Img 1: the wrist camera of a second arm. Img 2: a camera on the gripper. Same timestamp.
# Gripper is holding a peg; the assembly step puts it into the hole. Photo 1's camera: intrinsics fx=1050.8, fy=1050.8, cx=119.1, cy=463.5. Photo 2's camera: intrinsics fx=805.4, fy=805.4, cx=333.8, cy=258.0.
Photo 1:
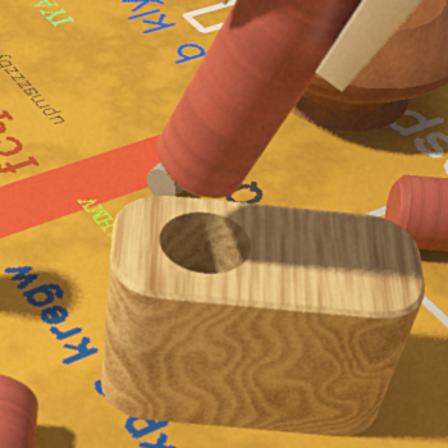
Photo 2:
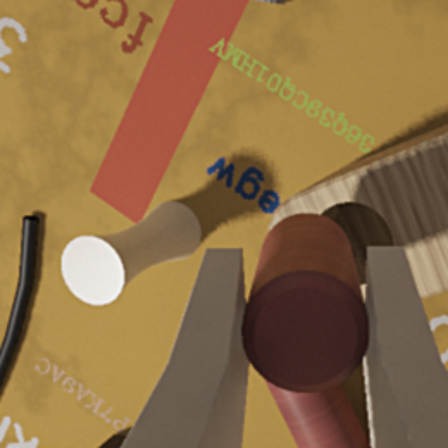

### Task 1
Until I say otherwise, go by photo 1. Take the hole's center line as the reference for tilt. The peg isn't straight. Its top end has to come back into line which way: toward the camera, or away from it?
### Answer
away

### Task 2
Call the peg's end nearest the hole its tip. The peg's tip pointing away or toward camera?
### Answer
away

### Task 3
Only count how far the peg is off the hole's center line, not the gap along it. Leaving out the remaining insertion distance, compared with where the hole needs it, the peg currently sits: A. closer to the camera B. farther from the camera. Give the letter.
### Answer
B

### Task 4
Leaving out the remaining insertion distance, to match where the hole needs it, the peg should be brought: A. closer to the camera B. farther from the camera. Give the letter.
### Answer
A

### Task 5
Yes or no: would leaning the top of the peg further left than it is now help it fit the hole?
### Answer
yes

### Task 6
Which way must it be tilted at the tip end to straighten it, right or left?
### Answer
right

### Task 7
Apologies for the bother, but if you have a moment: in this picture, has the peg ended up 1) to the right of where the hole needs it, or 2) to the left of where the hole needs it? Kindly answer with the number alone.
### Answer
2

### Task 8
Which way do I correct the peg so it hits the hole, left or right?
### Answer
right

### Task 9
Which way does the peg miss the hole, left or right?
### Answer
left
